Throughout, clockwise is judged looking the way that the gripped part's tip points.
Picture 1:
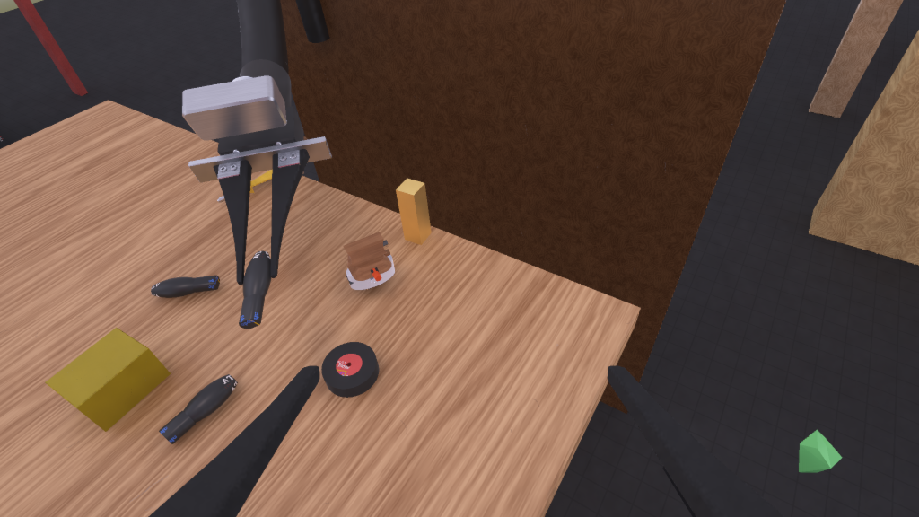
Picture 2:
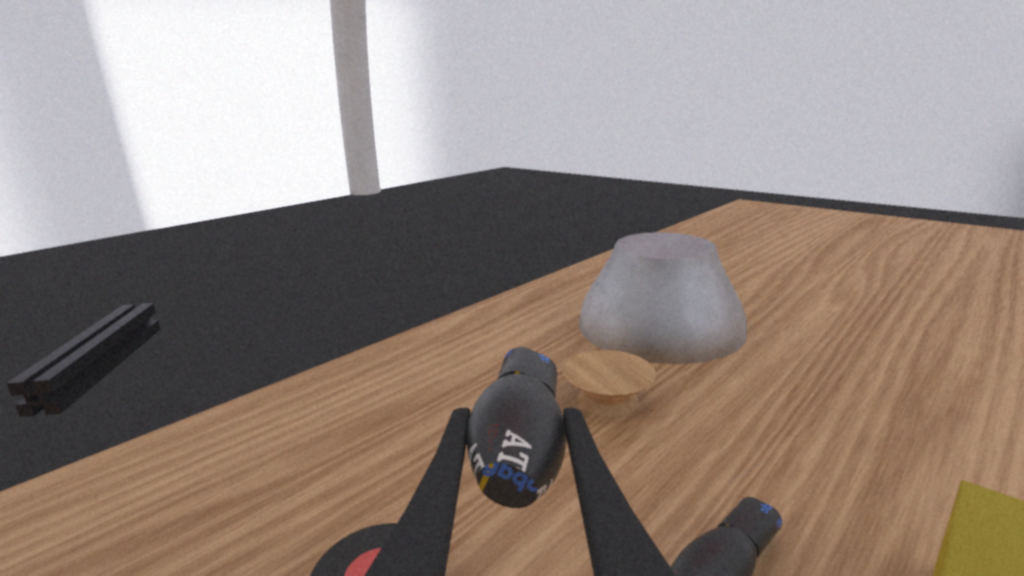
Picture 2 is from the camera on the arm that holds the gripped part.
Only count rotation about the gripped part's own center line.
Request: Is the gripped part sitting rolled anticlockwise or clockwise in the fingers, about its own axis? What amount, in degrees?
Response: 24° clockwise

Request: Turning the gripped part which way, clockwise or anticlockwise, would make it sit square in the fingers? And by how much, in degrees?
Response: 24° anticlockwise

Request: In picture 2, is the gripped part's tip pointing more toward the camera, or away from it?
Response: away
